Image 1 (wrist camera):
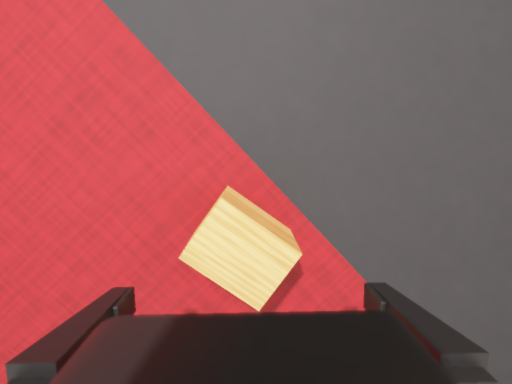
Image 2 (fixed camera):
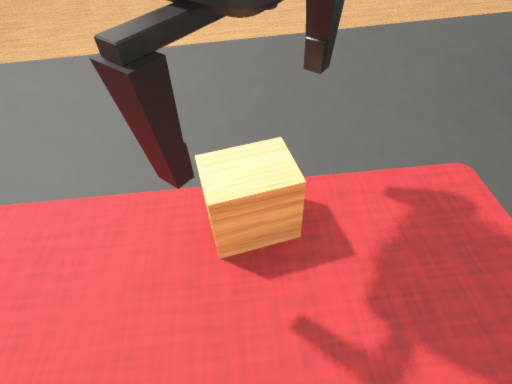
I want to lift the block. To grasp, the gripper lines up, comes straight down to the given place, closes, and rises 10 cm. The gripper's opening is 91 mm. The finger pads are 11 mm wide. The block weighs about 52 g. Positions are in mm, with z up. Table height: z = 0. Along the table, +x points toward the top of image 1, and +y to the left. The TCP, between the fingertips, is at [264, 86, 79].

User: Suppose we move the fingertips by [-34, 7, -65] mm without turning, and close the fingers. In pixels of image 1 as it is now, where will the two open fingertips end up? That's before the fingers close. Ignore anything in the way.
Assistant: [164, 299] and [311, 296]

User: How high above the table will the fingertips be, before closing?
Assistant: 14 mm

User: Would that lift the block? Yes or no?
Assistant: No
